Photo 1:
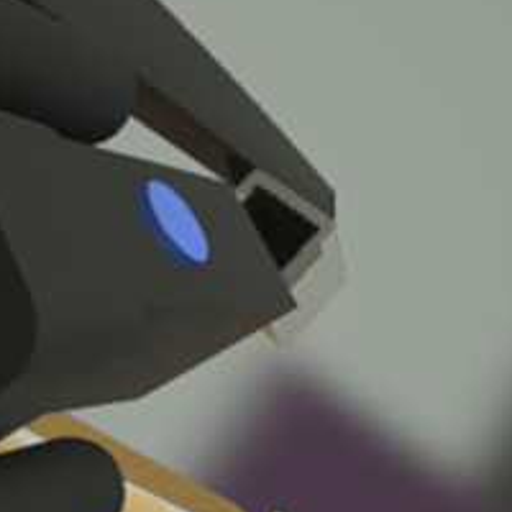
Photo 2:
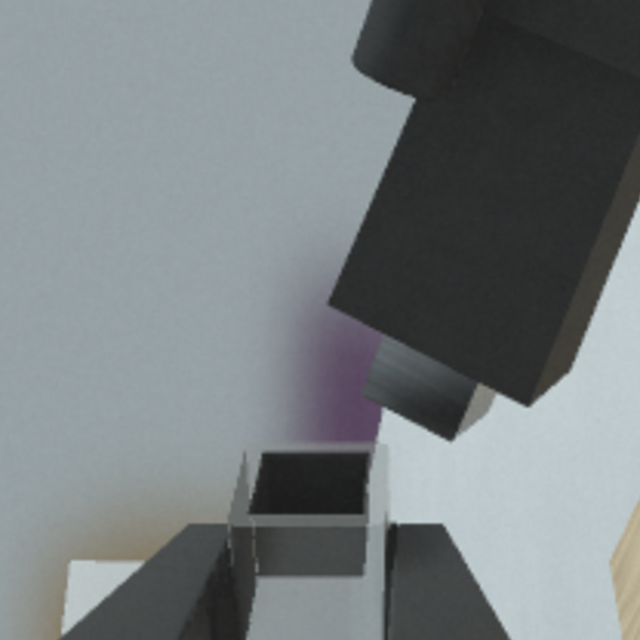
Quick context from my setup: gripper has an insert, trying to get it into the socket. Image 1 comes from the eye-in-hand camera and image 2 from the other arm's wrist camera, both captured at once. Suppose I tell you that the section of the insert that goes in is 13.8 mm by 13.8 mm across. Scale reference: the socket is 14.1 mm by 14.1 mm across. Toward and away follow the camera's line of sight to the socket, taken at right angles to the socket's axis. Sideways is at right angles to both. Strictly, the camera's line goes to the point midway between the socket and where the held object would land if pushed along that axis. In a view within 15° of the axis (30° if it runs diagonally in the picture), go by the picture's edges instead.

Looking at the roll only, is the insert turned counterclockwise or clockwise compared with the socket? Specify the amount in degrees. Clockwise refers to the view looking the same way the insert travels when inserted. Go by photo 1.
24° clockwise

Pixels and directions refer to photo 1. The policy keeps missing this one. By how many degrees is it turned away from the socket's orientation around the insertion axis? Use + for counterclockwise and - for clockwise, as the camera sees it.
-24°

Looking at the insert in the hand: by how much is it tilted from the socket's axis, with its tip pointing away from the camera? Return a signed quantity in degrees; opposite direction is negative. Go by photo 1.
+14

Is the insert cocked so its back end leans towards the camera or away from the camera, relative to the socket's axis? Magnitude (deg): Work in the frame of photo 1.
14° towards

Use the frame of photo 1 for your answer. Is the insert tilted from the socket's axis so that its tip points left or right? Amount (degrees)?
17° right

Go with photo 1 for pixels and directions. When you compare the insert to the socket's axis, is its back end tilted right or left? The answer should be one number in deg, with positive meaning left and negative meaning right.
+17

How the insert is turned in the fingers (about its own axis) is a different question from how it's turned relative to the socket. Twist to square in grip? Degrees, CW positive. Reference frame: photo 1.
+31°

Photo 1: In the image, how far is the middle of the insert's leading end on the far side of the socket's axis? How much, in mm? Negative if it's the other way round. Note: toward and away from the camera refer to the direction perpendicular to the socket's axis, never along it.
-10.1
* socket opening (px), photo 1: (261, 235)
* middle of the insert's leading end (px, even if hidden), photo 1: (210, 295)
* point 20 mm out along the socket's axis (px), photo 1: (237, 178)
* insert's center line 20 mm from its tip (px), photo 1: (152, 293)
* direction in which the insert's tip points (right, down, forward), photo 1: [0.49, -0.03, 0.87]
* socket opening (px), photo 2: (312, 482)
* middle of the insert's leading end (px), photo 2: (424, 406)
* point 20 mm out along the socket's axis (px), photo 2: (304, 349)
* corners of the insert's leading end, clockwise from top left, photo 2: (363, 396), (401, 374), (483, 416), (450, 442)
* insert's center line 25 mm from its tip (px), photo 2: (494, 238)
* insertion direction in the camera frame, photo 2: [0.00, 0.89, 0.46]
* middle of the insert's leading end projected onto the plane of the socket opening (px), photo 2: (425, 462)
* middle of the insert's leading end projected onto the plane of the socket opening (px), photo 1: (223, 314)
